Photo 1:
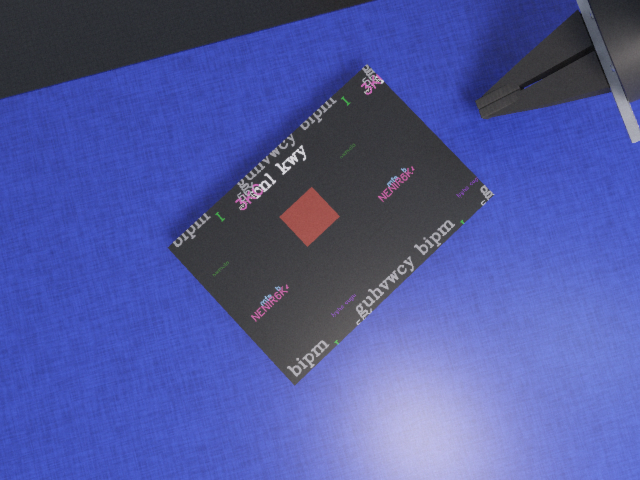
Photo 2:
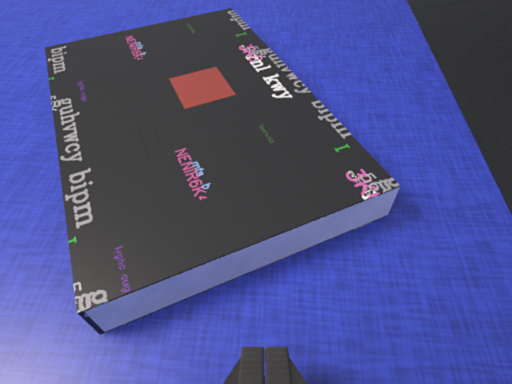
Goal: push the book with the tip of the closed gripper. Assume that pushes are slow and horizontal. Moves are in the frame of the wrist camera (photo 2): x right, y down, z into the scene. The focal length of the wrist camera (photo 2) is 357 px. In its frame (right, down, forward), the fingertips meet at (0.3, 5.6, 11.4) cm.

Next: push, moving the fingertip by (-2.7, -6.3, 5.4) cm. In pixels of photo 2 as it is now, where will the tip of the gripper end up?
(205, 175)

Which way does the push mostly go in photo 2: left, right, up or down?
up

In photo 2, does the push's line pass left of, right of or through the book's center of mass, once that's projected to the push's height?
Through it

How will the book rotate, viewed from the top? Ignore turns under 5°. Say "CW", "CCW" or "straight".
straight

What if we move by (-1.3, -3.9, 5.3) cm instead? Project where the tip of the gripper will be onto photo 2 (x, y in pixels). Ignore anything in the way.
(234, 227)

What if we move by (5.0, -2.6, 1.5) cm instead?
(403, 274)

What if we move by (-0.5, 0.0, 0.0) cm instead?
(249, 366)

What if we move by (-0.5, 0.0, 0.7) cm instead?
(250, 356)

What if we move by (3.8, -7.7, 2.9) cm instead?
(356, 137)
